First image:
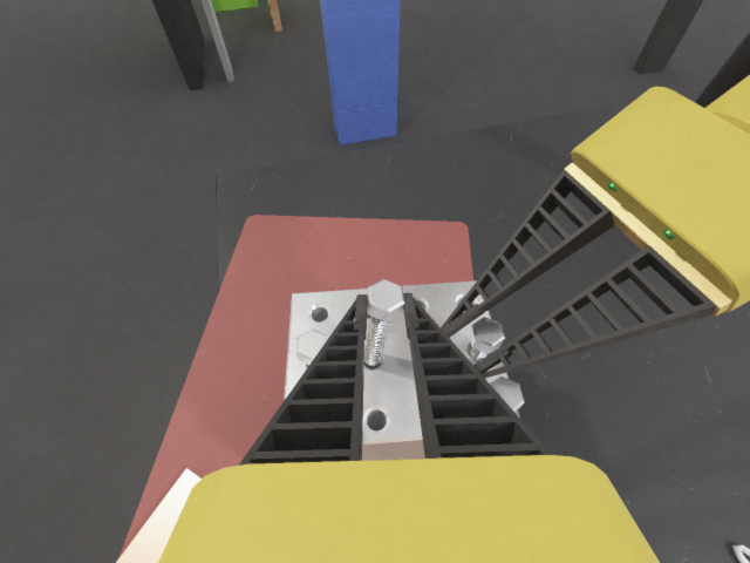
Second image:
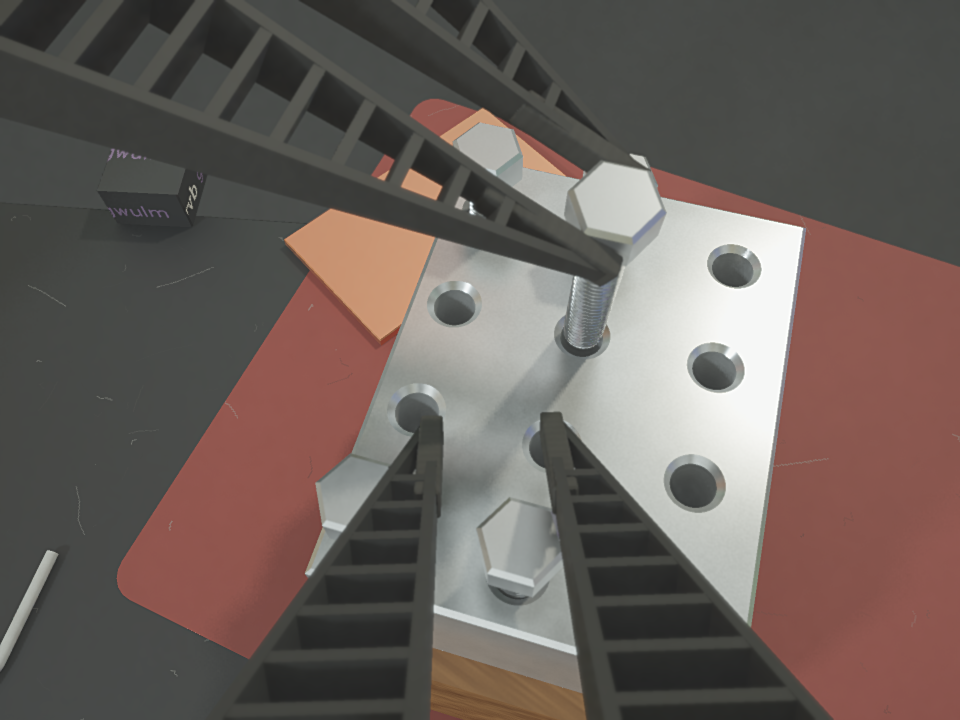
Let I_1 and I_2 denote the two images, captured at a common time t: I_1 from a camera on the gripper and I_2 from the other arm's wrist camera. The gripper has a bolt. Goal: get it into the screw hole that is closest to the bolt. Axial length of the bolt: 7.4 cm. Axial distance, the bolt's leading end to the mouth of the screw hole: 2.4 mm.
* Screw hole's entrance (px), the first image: (372, 359)
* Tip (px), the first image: (372, 357)
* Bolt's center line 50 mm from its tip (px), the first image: (381, 318)
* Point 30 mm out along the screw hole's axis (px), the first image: (371, 339)
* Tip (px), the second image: (582, 330)
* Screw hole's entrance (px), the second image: (582, 334)
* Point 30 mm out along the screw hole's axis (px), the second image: (592, 278)
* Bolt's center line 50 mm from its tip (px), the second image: (603, 251)
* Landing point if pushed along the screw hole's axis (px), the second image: (582, 334)
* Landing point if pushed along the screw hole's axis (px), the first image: (372, 359)

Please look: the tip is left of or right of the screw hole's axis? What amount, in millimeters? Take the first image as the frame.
0.0 mm

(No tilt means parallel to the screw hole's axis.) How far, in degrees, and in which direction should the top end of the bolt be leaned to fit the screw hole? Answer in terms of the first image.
8° to the left

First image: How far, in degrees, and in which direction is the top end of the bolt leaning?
8° to the right

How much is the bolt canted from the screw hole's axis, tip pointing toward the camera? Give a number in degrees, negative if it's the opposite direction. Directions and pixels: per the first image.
2

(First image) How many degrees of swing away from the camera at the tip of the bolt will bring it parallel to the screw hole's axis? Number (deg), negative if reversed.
2

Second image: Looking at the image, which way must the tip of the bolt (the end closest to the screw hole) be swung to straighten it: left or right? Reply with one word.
right

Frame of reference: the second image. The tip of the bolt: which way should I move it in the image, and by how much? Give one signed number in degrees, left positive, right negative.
-2°
